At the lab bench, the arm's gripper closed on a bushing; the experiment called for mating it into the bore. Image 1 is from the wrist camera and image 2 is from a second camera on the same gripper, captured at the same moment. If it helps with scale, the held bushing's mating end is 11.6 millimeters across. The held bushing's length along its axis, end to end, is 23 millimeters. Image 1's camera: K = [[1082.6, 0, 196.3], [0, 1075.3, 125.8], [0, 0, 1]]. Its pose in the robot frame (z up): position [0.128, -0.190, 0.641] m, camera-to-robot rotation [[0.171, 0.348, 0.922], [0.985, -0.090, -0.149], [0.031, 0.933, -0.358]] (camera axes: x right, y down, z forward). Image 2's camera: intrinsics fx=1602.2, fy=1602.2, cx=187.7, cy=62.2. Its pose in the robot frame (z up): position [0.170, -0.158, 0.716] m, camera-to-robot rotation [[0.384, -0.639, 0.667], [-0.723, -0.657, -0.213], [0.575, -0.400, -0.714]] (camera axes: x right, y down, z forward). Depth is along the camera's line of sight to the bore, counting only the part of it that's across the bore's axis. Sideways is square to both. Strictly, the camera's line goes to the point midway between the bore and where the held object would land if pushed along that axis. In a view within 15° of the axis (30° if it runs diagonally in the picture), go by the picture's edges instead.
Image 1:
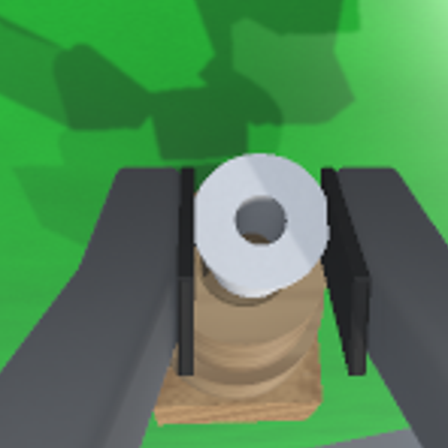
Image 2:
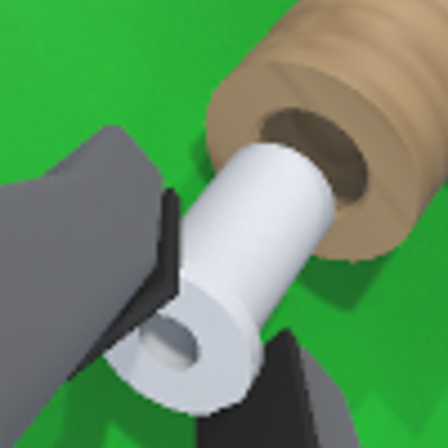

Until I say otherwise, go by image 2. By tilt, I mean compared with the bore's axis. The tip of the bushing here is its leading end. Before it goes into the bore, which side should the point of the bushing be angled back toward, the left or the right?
It should be angled back toward the right.

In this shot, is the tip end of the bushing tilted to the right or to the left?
It's tilted to the left.

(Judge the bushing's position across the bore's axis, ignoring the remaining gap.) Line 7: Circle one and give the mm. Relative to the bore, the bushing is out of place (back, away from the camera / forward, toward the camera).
Forward, toward the camera, 1.1 mm

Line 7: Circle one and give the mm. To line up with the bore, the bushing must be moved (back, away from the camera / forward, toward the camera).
Back, away from the camera, 1.1 mm
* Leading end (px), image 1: [251, 254]
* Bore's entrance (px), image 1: [243, 259]
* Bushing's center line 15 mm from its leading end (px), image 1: [257, 233]
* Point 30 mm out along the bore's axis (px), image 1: [254, 195]
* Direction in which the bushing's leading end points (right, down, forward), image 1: [0.00, 0.28, 0.96]
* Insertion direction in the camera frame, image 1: [0.00, 0.36, 0.93]
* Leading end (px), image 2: [278, 193]
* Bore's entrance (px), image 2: [309, 164]
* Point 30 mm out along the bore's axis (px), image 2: [153, 359]
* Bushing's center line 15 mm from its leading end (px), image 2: [210, 286]
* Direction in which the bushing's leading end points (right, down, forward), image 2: [0.45, -0.49, 0.75]
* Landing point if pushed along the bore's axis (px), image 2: [310, 155]
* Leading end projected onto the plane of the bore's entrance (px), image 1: [249, 265]
